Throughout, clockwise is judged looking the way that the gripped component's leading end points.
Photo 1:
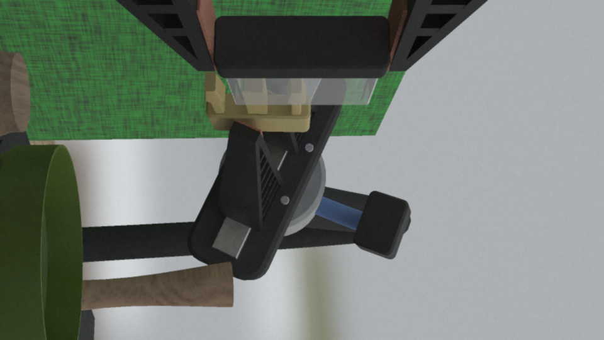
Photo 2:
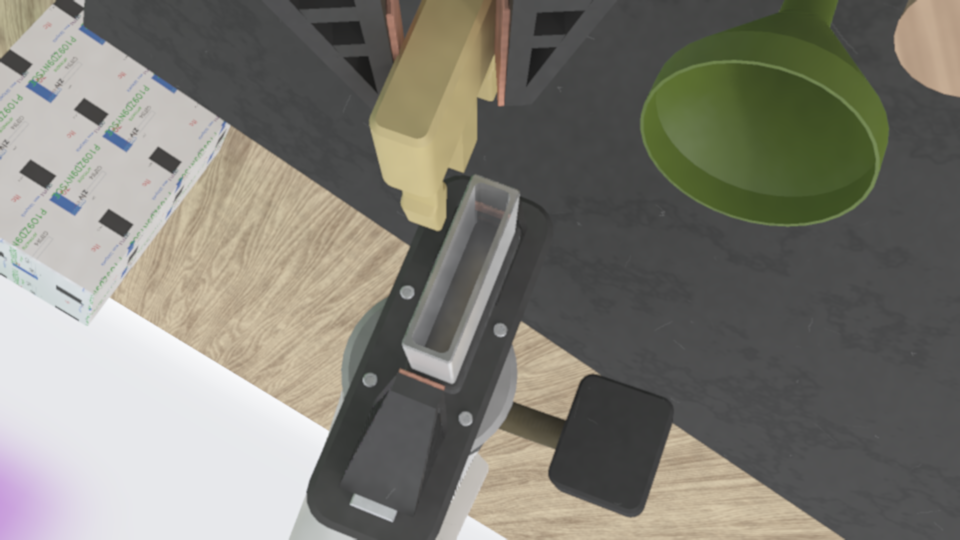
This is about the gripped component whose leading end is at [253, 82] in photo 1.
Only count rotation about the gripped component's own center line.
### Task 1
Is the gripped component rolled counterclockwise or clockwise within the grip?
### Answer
clockwise
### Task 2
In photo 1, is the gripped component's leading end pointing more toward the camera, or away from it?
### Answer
toward
